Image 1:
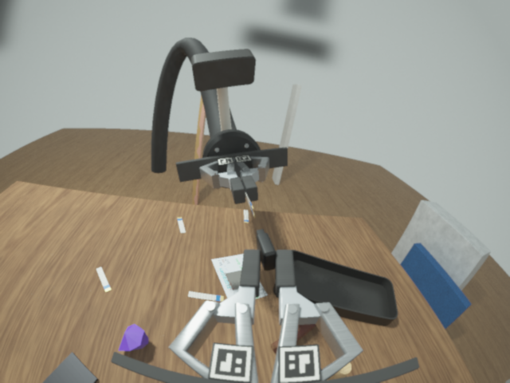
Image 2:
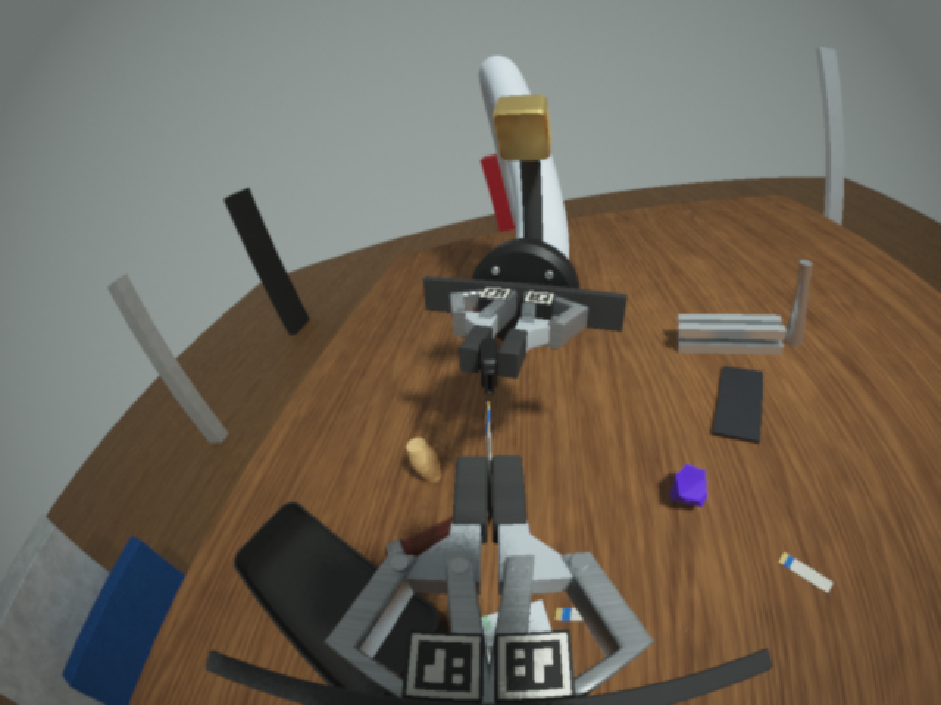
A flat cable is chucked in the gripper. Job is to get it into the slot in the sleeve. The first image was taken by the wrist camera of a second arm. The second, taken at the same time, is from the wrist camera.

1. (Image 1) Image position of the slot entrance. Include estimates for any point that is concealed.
(260, 236)
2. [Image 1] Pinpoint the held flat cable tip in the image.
(254, 213)
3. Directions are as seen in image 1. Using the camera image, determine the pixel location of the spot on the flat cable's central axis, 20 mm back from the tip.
(248, 200)
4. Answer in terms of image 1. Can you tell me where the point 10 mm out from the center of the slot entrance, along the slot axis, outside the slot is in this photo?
(256, 227)
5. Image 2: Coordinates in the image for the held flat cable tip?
(487, 409)
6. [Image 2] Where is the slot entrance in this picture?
(489, 383)
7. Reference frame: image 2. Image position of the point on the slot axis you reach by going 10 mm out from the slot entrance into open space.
(489, 399)
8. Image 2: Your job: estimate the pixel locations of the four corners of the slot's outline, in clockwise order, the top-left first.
(487, 374), (491, 374), (491, 392), (488, 392)
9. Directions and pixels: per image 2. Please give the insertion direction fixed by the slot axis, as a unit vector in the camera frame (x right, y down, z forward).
[0.02, -0.58, 0.82]
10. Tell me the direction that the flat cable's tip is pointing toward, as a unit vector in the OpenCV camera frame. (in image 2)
[0.01, -0.61, 0.79]
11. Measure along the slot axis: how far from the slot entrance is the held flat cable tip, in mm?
21 mm
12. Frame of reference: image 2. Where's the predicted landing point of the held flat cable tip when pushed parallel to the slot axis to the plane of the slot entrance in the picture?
(486, 375)
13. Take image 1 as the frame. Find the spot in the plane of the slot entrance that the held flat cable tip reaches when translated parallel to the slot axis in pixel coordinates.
(261, 230)
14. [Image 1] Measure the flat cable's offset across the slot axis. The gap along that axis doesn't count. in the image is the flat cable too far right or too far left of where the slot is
too far right
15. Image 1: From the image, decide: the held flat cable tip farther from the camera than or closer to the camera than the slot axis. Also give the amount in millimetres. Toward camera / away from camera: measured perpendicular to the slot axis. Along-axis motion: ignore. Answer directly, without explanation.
4 mm closer
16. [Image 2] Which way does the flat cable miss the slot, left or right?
left
